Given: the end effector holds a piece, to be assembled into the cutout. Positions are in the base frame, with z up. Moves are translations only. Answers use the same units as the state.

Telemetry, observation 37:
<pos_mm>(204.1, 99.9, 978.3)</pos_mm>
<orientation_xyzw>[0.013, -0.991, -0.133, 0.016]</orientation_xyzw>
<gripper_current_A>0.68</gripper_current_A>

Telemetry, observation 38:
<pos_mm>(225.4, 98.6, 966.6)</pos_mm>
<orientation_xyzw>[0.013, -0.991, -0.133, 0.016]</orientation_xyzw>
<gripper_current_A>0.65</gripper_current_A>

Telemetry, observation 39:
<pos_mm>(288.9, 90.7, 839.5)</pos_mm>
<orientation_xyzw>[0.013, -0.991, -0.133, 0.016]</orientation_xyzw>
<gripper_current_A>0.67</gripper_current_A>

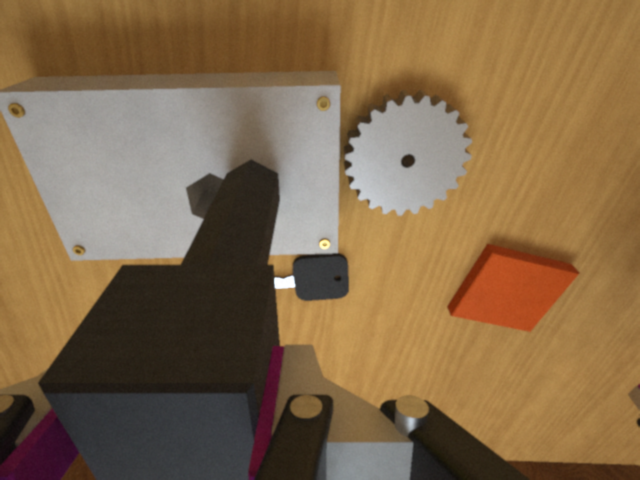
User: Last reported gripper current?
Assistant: 0.67 A
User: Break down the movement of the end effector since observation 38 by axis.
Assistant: (63.5, -7.9, -127.1)
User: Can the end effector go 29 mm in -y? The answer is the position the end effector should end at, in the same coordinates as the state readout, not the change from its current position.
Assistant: (288.9, 61.7, 839.5)
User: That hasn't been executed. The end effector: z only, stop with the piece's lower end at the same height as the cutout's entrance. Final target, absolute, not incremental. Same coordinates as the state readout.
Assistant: (288.9, 90.7, 837.3)
